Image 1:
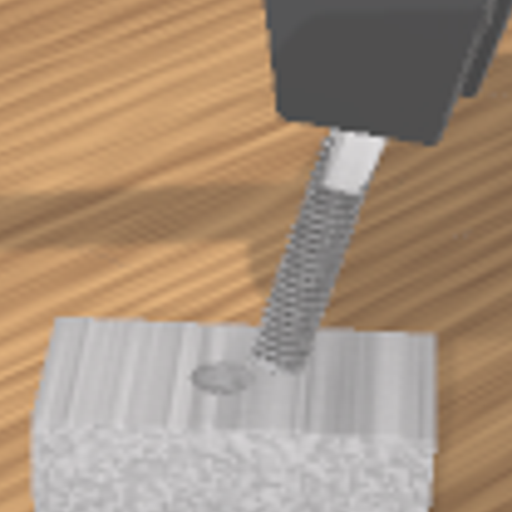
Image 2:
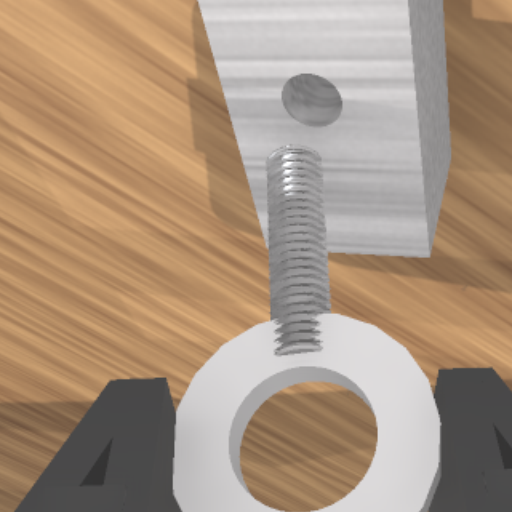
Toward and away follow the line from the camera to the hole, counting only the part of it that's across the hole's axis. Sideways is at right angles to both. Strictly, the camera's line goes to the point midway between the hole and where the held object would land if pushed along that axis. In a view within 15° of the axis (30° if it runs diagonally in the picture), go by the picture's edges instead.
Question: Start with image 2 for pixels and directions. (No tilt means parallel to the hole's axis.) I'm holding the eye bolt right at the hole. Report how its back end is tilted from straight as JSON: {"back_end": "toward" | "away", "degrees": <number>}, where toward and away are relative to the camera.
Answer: {"back_end": "away", "degrees": 8}

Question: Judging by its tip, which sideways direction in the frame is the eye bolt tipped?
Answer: Left

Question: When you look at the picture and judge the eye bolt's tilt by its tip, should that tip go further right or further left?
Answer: The tip should go further right.

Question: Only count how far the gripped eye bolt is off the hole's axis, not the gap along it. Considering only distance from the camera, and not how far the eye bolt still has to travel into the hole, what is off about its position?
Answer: It is too far from the camera

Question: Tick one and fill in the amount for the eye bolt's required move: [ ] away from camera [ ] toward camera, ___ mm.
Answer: Toward camera, 6 mm
